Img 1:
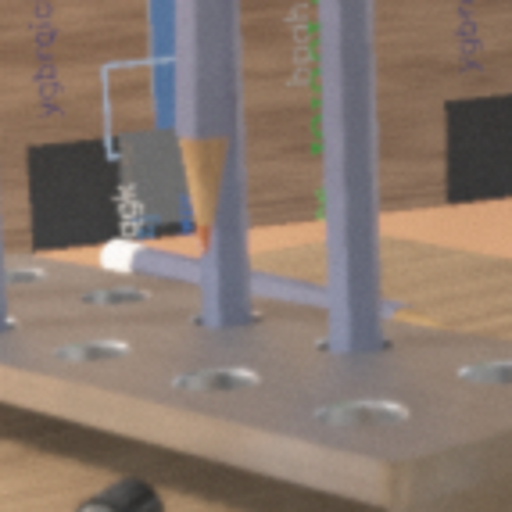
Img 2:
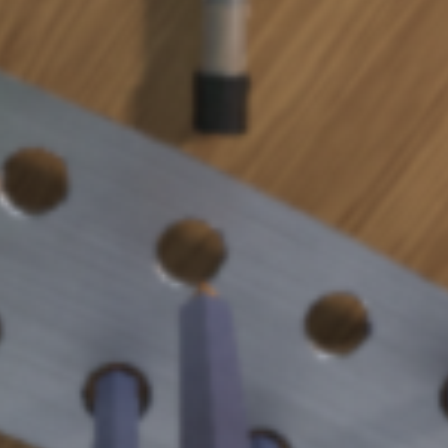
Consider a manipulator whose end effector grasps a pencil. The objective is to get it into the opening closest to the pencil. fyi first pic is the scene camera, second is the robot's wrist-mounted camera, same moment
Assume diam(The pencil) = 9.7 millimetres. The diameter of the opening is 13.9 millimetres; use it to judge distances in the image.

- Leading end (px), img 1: (205,253)
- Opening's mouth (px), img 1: (216,380)
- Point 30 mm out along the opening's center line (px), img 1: (208,211)
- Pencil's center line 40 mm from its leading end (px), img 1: (203,22)
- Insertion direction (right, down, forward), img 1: [0.09, 0.97, 0.22]
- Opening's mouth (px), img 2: (190,253)
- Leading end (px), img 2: (203,285)
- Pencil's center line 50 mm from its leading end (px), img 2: (210,379)
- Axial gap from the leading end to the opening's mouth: 22.5 mm
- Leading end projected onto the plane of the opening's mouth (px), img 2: (196,254)
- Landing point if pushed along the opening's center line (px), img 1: (210,379)
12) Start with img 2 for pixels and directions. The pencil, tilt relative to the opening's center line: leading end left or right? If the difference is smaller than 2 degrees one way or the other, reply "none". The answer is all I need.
Right
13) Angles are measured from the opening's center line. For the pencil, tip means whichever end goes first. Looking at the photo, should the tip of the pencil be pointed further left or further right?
It should be pointed further left.
